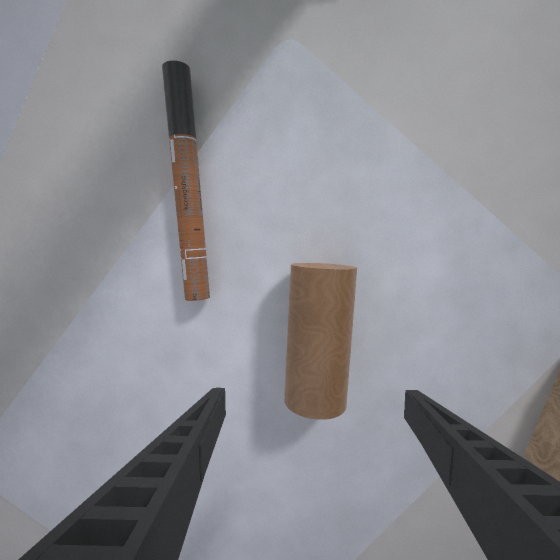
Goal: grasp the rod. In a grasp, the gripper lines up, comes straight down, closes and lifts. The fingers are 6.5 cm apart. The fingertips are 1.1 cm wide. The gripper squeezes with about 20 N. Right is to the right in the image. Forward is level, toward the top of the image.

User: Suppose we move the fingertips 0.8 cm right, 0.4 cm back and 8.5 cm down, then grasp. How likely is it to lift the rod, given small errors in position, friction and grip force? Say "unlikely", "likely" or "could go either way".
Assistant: likely
